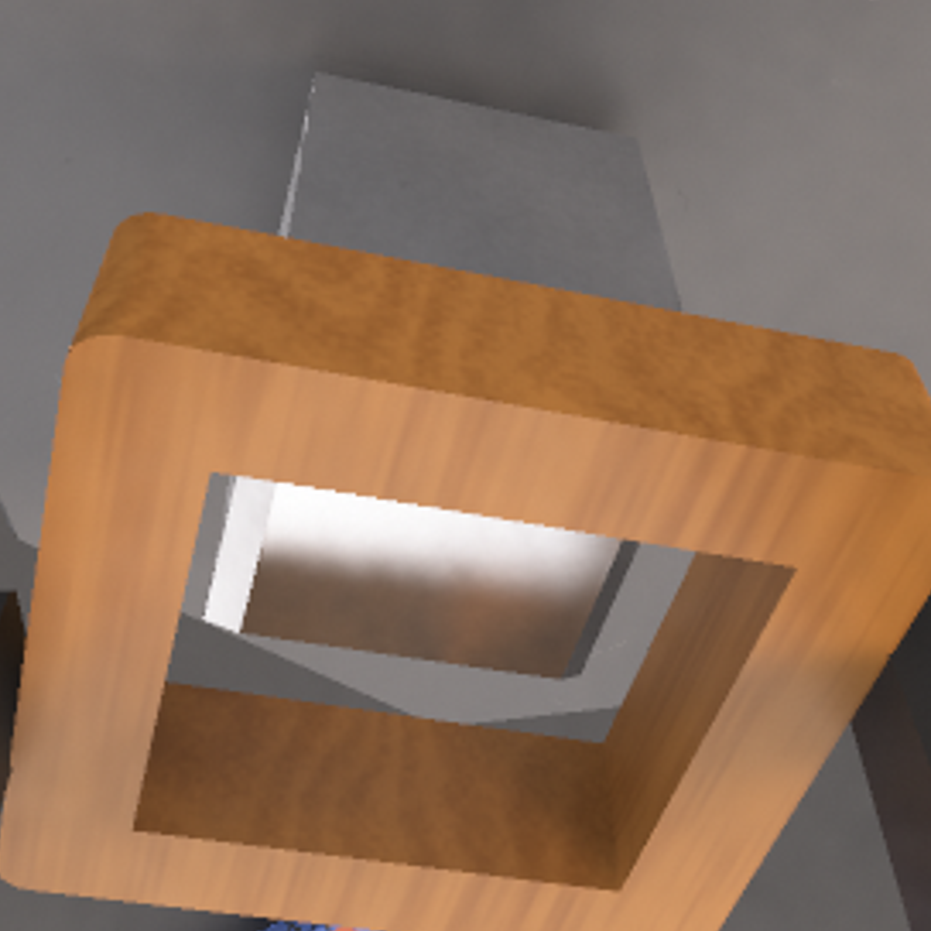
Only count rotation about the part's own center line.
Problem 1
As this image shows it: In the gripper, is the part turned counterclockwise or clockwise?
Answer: Clockwise
